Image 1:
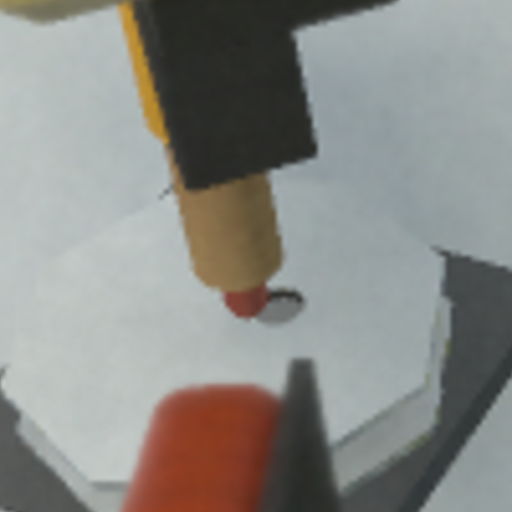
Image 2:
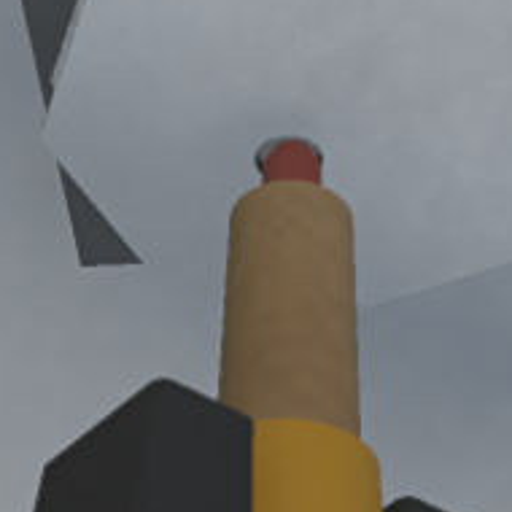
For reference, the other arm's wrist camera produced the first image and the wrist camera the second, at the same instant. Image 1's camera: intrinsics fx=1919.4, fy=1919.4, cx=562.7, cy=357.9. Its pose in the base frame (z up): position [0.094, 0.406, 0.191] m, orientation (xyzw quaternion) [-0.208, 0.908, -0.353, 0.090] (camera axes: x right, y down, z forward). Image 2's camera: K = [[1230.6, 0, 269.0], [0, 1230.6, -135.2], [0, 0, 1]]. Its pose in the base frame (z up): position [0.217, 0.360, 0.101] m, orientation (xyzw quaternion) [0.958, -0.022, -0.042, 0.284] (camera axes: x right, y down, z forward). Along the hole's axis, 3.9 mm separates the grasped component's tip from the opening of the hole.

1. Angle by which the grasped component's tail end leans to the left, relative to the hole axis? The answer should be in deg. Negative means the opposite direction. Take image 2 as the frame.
2

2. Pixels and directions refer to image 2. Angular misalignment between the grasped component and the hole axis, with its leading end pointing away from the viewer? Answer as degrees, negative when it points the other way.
-2

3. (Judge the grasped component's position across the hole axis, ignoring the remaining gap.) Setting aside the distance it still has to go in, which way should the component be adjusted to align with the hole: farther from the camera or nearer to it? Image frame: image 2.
Farther

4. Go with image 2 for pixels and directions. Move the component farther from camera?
Yes

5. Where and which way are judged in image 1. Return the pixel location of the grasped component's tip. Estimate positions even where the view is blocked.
[248, 308]

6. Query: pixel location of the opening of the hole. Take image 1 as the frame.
[278, 306]

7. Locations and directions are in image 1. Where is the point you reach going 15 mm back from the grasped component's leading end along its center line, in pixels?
[229, 218]

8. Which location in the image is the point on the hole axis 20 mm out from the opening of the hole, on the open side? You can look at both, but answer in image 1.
[248, 189]

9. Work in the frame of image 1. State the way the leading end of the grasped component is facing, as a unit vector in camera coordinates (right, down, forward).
[0.04, 0.71, 0.71]

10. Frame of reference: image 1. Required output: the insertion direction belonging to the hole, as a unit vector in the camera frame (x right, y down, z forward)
[0.08, 0.70, 0.71]

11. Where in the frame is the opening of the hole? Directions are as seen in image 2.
[288, 160]

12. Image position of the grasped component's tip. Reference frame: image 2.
[292, 154]

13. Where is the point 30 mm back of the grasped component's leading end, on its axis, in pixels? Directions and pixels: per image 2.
[287, 451]

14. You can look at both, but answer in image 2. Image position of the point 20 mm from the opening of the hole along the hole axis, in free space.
[292, 329]

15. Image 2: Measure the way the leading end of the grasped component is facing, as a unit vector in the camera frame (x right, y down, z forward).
[0.03, -0.57, 0.82]

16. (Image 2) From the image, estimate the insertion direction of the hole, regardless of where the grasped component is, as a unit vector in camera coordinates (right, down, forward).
[0.00, -0.54, 0.84]

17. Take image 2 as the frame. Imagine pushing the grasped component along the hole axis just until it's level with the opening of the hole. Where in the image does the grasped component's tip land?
[291, 125]

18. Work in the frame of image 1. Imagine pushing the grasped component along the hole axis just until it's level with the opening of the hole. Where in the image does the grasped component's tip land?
[254, 329]
